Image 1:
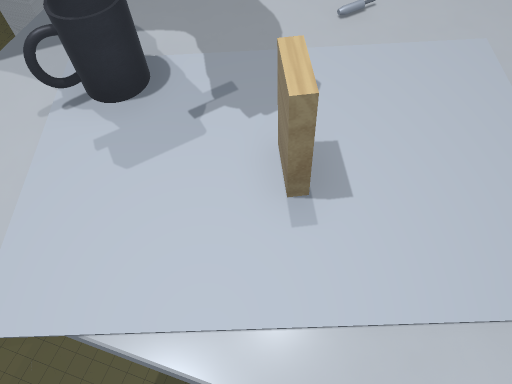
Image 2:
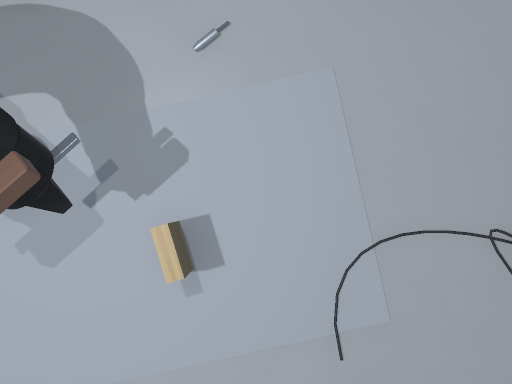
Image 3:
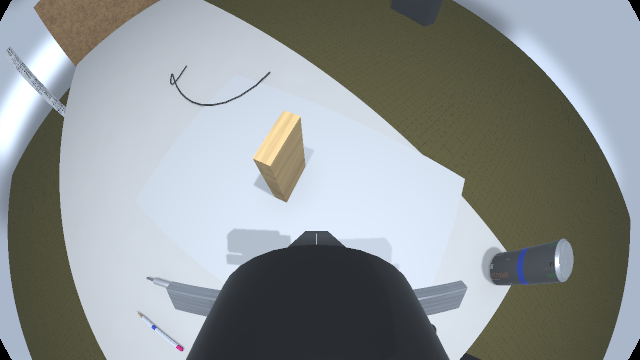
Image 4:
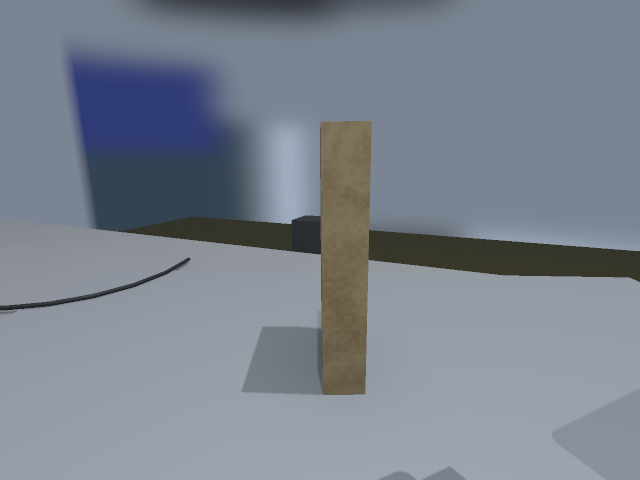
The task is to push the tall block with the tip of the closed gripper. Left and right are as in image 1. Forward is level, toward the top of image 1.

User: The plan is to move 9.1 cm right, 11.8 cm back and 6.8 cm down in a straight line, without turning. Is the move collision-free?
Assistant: No.
